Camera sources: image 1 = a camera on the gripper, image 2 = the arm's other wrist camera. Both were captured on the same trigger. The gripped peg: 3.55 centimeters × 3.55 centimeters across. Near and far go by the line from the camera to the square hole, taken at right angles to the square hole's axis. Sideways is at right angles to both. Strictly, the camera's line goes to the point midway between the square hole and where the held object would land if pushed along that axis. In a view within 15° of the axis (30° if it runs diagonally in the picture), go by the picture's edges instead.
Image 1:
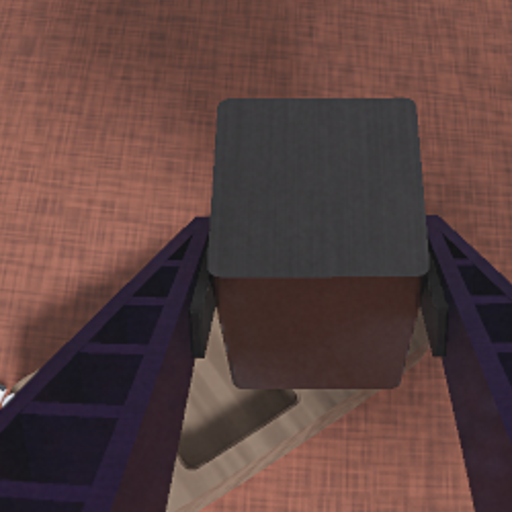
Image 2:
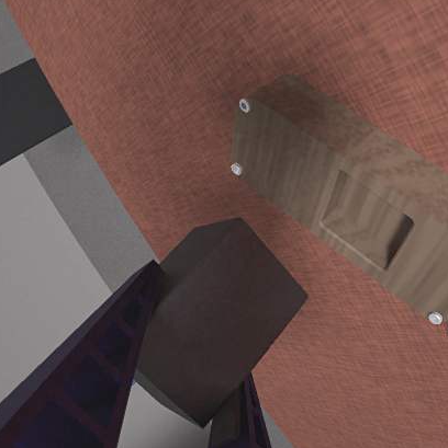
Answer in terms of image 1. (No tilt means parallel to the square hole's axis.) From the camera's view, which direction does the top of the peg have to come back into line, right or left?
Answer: Right
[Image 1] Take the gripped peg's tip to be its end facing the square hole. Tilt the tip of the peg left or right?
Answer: Left
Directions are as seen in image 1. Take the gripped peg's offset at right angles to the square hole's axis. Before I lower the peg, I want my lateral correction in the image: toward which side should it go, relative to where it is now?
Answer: The left.
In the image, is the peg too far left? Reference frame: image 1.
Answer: No
